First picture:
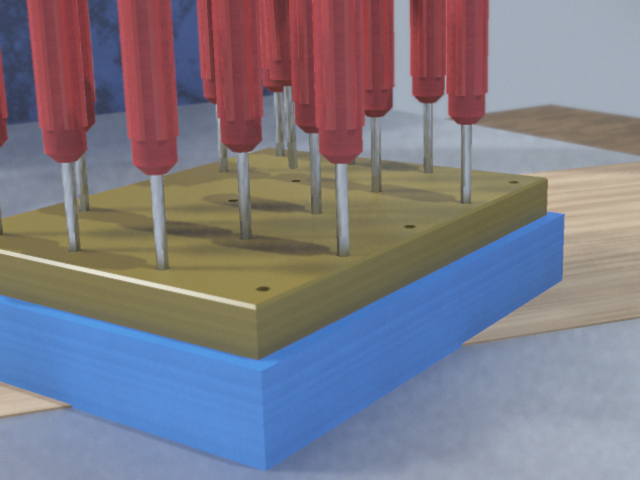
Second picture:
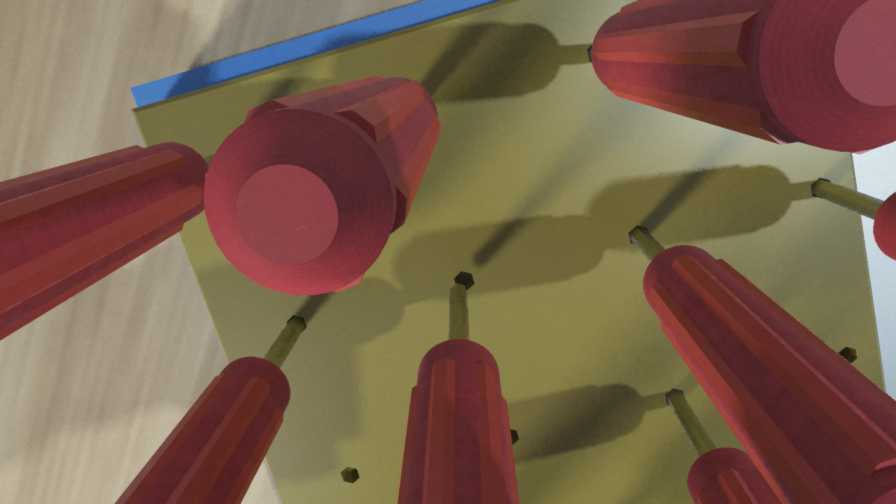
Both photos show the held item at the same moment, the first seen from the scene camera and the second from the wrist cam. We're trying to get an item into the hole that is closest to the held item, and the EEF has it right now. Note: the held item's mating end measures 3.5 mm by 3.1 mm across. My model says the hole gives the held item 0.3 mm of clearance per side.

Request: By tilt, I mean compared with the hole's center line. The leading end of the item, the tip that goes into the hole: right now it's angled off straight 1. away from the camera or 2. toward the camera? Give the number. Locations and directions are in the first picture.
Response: 1

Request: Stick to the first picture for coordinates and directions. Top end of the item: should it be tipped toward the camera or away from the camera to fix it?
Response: away

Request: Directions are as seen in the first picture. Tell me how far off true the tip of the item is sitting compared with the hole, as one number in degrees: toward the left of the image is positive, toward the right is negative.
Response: -2°

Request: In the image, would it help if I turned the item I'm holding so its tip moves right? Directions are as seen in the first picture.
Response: No

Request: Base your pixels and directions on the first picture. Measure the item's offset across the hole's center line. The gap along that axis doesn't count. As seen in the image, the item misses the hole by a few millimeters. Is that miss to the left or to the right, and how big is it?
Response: To the left, 1.0 mm

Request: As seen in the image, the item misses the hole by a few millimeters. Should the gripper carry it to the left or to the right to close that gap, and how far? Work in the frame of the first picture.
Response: To the right, 1.0 mm
